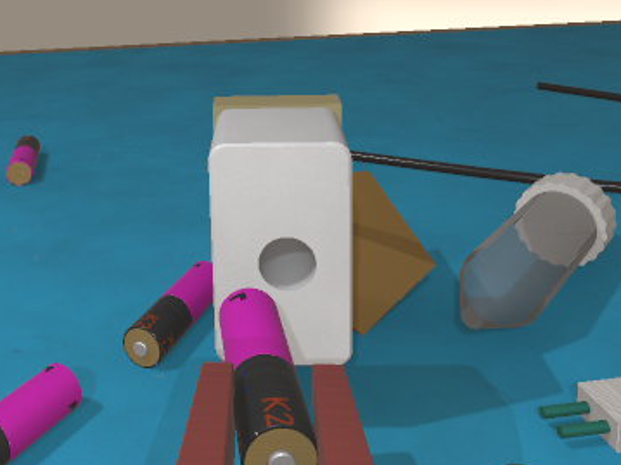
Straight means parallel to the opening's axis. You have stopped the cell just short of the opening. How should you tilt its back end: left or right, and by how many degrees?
Left, 8°
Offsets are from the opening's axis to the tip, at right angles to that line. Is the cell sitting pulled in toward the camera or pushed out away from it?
Pushed out away from the camera, 5.0 mm.
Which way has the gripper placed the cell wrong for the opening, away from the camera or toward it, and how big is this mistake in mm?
Away from the camera, 5.0 mm.
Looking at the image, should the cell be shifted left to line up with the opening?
No
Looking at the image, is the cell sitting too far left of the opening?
Yes
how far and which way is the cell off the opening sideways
10.0 mm left
